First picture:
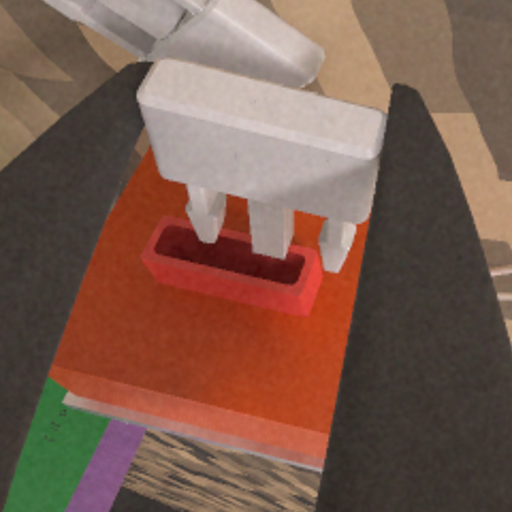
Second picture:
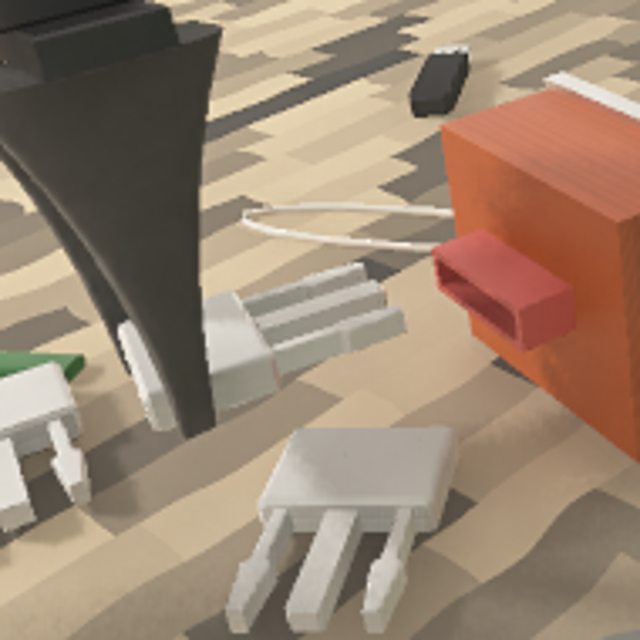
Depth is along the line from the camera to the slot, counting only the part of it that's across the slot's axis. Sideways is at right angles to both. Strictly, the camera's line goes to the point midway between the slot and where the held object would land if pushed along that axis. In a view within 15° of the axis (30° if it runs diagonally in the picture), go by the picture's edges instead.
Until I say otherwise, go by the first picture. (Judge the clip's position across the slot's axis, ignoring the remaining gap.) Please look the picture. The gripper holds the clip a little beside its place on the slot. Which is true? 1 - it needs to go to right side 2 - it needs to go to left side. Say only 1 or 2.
2

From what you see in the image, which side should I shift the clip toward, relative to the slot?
The left

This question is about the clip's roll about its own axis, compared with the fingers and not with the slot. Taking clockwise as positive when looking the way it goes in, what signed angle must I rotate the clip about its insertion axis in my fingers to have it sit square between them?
-6°

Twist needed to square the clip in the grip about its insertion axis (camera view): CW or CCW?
CCW

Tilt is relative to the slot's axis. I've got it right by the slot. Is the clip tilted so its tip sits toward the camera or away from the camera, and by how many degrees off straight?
Tip away from the camera, 5°

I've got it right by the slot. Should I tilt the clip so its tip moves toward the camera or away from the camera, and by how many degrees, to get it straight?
Tip toward the camera, 5°

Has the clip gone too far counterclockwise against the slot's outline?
Yes

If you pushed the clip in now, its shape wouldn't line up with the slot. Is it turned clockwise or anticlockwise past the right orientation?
It's turned anticlockwise past it.

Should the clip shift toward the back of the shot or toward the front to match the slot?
Toward the back

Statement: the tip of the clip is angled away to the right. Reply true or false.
false

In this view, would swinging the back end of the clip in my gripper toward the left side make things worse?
No

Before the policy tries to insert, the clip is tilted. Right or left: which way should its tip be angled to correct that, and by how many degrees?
Right, 6 degrees
